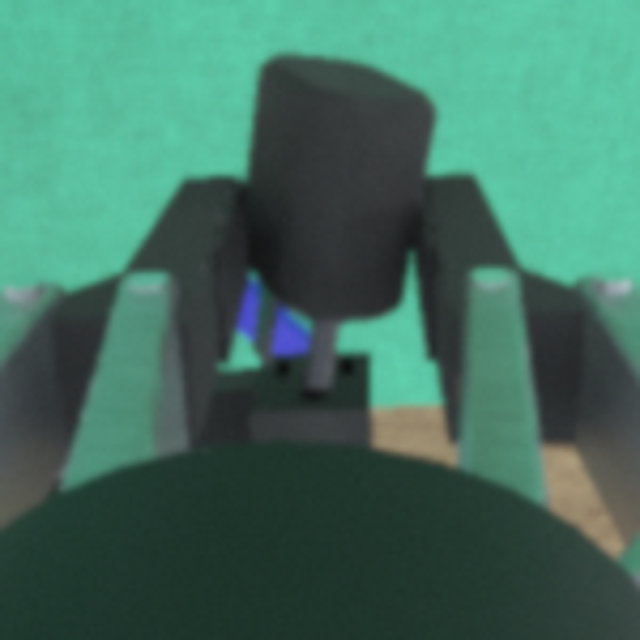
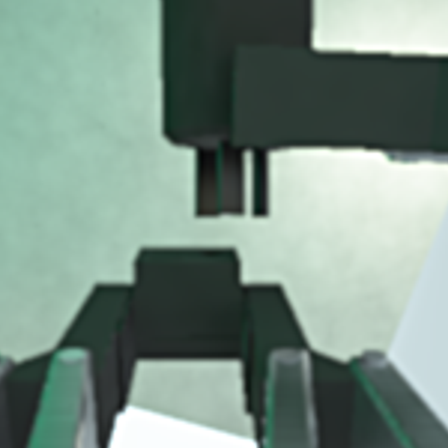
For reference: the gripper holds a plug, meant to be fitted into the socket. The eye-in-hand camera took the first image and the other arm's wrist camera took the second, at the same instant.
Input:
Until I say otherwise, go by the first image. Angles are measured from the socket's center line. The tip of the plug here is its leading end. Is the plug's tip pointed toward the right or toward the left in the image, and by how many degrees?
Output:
Toward the left, 9.3°
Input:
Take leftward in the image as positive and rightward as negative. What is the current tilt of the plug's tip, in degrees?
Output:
9.3°
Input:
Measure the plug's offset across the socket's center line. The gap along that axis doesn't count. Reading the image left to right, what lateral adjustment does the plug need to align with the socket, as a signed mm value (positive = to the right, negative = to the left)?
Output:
+1.8 mm
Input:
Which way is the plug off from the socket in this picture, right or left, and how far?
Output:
Left, 1.8 mm
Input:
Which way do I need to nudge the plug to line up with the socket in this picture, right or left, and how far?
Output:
Right, 1.8 mm
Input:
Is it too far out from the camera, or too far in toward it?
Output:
Too far in toward the camera, 12.1 mm.
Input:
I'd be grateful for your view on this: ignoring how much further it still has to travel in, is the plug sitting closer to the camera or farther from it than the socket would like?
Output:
closer
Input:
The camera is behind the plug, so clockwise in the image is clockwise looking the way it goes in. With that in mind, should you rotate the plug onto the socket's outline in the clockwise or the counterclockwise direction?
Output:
Rotate it in the clockwise direction.
